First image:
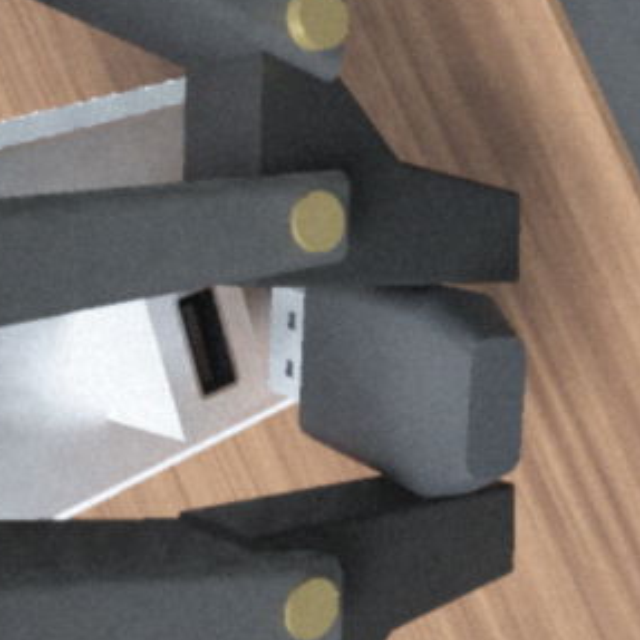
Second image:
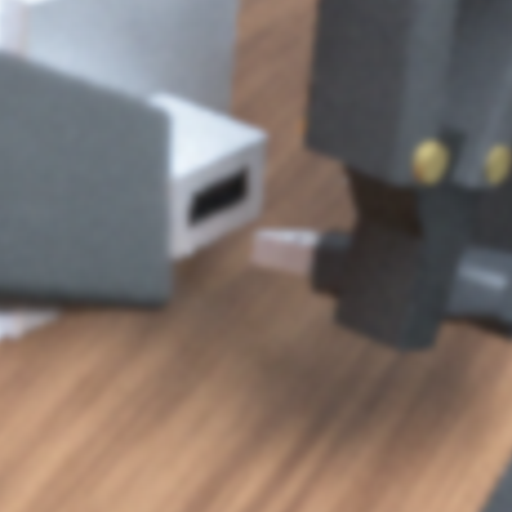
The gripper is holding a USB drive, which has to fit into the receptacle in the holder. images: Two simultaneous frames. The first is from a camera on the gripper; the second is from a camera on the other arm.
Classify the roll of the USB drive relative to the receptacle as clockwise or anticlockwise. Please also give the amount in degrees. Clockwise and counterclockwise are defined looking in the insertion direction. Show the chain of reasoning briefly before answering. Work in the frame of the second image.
Across its tip, its midline runs from [276, 263] to [281, 231]
Matched to the receptacle, that would run from [280, 262] to [278, 232]
So it's rolled about 18° clockwise
So: 18° clockwise

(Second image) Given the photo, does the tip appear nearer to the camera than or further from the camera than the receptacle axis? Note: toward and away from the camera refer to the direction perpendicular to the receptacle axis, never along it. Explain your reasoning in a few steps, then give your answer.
The second image: tip at [279, 247], receptacle at [218, 196]
The first image: tip at [287, 336], receptacle at [207, 341]
Let g be the gap along the axis, d the offset away from the second image's camera, and s the offset downward in the second image
s ≈ 3.3 mm
In the second image it looks 10.5 mm out along the axis: 0.83 g + 0.56 d = 10.5
In the first image it looks -1.9 mm across the axis (down is positive): -1.0 d + 0.05 s = -1.9
Solving: g = 11.3 mm, d = 2.1 mm
So: Further

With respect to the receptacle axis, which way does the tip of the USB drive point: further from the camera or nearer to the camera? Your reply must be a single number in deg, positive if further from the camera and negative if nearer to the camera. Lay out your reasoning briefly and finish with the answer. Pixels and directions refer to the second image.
If it were straight, the USB drive would be seen about 58° from end-on
It's seen about 53° from end-on
Its tail end leans 58 - 53 = 5° nearer to the camera, so its tip points further from the camera
So: +5

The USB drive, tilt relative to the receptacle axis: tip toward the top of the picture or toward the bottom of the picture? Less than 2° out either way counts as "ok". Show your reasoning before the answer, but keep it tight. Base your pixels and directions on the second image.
Tip at [279, 247]
30 mm back along its center line: [458, 283]
If it were straight, that would be at [457, 321]
The difference has a component of 35.4 px toward the top of the picture
At about 7.67 px/mm, that's 35.4 / 7.67 = 4.6 mm
Its tail end leans asin(4.6 / 30) = 9° that way, so its tip points toward the bottom of the picture
So: Down

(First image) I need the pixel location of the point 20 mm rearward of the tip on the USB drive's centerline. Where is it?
[373, 366]

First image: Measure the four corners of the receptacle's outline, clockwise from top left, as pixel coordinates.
[176, 299], [211, 285], [237, 381], [203, 396]

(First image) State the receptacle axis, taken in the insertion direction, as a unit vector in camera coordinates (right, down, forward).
[-0.68, -0.01, 0.73]

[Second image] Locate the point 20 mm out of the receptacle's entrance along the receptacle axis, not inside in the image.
[331, 243]

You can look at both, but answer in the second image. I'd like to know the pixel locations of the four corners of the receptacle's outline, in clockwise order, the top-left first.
[190, 194], [247, 168], [245, 199], [188, 226]

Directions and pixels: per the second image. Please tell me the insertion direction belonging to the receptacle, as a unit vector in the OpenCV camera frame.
[-0.71, -0.37, 0.60]

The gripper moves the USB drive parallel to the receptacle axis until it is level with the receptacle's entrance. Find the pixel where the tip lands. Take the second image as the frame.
[216, 221]

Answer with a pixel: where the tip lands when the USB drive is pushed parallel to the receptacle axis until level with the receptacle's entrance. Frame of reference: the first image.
[233, 329]
